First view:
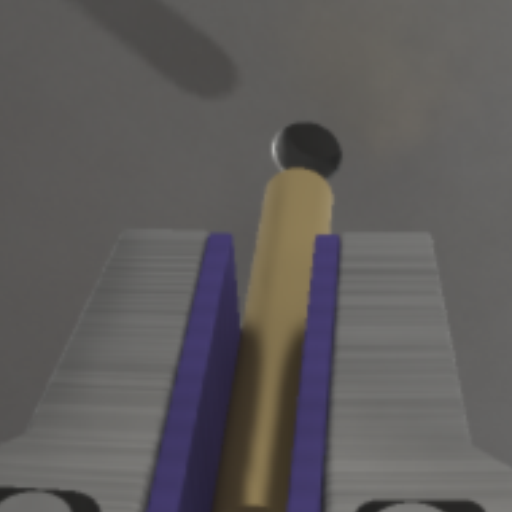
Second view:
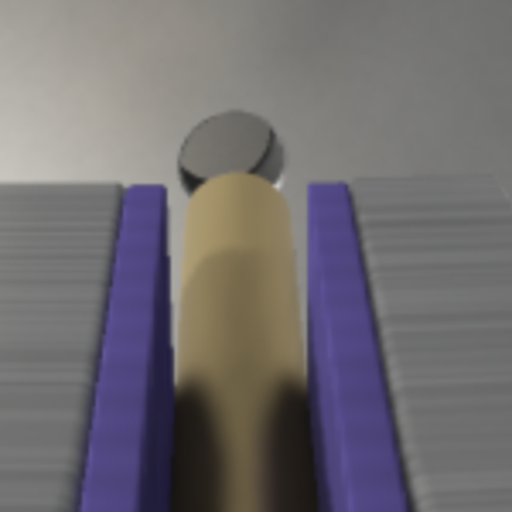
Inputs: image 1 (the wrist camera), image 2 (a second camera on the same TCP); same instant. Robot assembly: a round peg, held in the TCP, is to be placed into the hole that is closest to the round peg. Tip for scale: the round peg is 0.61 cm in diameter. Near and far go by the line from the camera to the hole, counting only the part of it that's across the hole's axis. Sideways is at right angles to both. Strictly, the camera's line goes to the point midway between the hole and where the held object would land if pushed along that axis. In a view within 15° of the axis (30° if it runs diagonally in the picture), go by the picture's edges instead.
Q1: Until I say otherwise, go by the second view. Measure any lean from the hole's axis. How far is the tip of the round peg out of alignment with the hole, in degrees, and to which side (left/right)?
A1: 8 degrees, right
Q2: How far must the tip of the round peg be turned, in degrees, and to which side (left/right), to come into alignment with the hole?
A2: 8 degrees, left
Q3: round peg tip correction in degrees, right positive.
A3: -8
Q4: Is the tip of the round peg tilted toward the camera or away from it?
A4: away
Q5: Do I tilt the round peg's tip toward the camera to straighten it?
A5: Yes.
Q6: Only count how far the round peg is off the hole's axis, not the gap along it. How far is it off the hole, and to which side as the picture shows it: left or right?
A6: 1 mm to the left
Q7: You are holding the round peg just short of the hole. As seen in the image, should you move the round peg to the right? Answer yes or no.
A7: Yes
